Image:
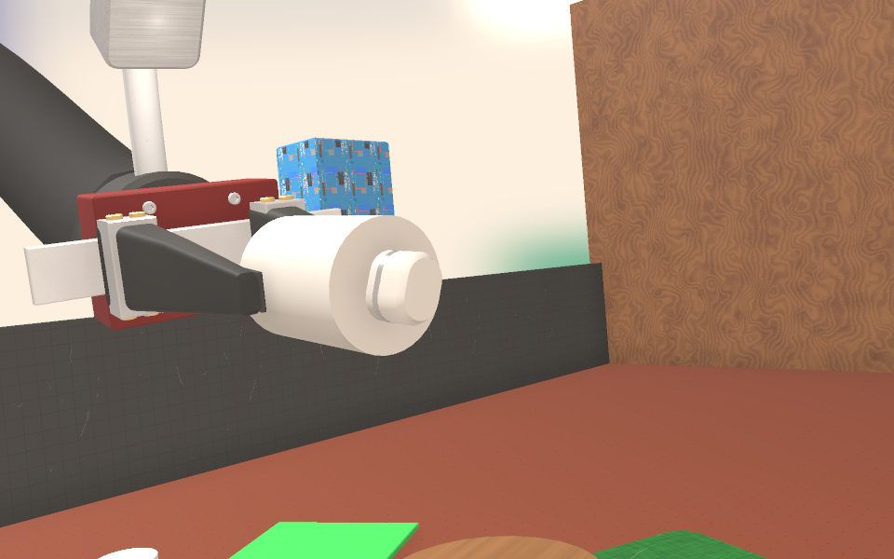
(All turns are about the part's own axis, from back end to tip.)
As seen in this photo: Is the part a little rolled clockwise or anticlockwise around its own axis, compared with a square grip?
Clockwise
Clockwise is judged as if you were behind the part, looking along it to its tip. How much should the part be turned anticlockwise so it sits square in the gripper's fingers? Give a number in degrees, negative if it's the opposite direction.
-20.2
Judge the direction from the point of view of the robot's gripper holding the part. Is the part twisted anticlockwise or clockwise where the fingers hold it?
Anticlockwise
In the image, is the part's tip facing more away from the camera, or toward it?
Toward
